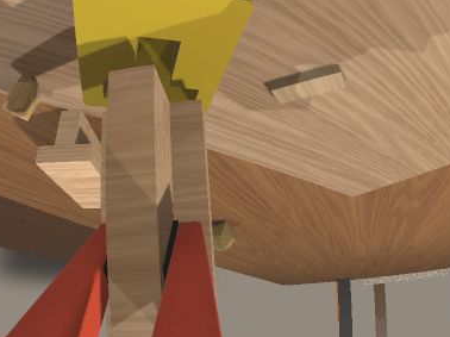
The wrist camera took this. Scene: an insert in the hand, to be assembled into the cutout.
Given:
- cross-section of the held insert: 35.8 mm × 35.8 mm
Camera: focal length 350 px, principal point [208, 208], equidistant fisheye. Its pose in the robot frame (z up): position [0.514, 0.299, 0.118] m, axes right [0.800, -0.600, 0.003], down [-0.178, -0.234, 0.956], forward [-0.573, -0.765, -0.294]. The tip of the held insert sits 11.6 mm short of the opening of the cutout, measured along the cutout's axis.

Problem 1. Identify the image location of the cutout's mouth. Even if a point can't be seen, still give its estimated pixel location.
[153, 73]
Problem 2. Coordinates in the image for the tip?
[145, 96]
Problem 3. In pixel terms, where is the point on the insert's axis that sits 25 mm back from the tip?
[146, 167]
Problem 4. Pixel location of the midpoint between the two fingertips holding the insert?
[151, 232]
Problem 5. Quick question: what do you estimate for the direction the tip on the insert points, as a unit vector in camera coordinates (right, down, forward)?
[-0.07, -0.98, 0.17]
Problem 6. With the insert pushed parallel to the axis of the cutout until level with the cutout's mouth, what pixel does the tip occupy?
[148, 69]
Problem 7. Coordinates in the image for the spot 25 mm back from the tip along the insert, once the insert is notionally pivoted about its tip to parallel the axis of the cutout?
[139, 163]
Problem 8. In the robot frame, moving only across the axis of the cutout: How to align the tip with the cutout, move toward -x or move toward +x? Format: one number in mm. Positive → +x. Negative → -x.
-0.4
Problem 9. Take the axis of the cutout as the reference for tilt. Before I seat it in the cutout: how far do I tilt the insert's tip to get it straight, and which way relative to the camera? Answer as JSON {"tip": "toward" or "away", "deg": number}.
{"tip": "away", "deg": 6.3}
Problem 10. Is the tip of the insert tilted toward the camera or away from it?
toward
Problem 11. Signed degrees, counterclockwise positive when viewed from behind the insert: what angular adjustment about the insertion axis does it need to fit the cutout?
-18.2
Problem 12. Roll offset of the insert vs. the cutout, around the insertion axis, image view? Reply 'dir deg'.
ccw 18.2
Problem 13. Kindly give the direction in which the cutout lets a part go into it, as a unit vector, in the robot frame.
[0.00, 0.00, -1.00]
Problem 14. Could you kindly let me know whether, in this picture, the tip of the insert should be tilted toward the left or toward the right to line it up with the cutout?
The tip should be tilted toward the right.
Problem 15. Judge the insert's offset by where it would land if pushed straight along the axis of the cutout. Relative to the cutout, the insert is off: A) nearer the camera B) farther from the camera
A
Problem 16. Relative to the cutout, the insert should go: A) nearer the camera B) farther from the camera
B
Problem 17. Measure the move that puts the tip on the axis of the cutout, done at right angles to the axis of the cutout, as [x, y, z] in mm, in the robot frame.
[-0.4, -2.6, 0.0]
